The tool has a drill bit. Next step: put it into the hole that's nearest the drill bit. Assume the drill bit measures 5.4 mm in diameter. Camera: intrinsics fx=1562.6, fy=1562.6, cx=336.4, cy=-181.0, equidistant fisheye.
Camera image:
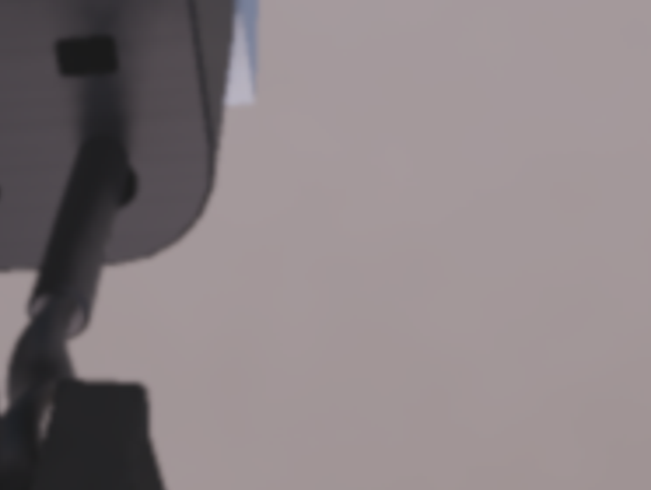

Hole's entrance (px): [107, 183]
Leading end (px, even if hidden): [103, 157]
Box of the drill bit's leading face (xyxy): [82, 137, 125, 176]
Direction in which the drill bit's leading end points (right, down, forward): [-0.02, -0.22, 0.98]
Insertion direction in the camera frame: [-0.02, -0.22, 0.98]
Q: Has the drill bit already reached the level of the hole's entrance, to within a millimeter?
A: Yes
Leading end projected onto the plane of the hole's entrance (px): [103, 156]
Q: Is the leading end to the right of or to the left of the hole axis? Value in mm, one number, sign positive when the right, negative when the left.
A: -1.1
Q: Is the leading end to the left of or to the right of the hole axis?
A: Left
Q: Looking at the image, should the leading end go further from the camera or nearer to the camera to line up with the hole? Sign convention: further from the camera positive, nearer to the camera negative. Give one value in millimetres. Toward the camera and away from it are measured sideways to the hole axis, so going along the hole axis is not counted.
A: 2.7
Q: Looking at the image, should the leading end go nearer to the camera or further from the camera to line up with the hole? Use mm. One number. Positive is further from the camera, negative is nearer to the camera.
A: 2.7
